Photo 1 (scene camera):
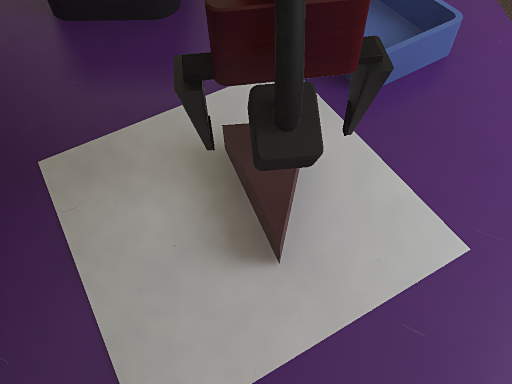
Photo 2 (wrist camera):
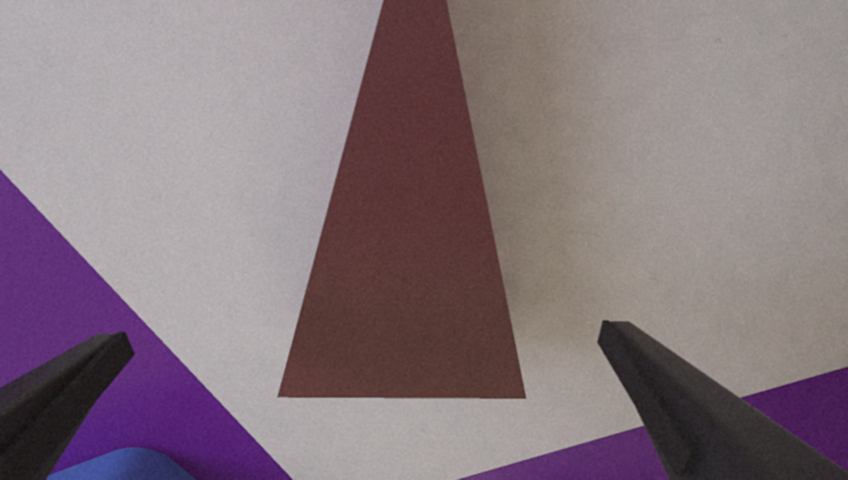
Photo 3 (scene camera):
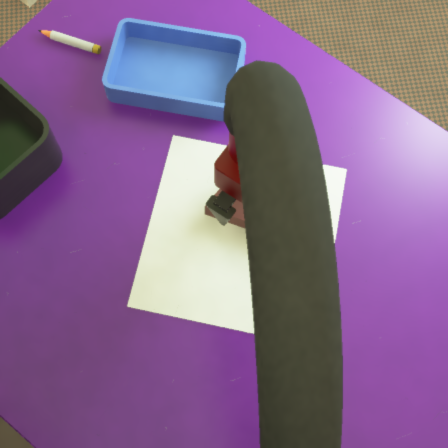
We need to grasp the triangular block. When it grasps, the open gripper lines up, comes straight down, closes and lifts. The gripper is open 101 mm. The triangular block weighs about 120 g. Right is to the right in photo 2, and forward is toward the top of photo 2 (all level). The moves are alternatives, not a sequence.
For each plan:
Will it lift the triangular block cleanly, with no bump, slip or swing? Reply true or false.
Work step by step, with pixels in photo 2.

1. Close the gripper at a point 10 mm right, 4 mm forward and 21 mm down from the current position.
Open fingertips: [213, 272] and [606, 264]
Their height above the table: 25 mm
Way in: clear.
The fingers overlap it by 5 mm from their tips.
Width at the pads: 49 mm
Once gripped, the pads press on it about 15° from head-on.
Weight: about 120 g
Center of mass: [407, 254], 2 mm horizontally from the middle of where it's gripped
The pads can hold that.
Answer: true

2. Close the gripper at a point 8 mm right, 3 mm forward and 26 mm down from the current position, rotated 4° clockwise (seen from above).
Open fingertips: [215, 255] and [588, 269]
Their height above the table: 19 mm
Way in: clear.
The fingers overlap it by 11 mm from their tips.
Width at the pads: 50 mm
Once gripped, the pads press on it about 15° from head-on.
Weight: about 120 g
Center of mass: [407, 254], 0 mm horizontally from the middle of where it's gripped
The pads can hold that.
Answer: true

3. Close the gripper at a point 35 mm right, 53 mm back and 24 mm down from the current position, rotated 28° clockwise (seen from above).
Open fingertips: [349, 361] and [610, 454]
Their height above the table: 22 mm
Way in: a finger hits the triangular block at [341, 387].
Answer: false
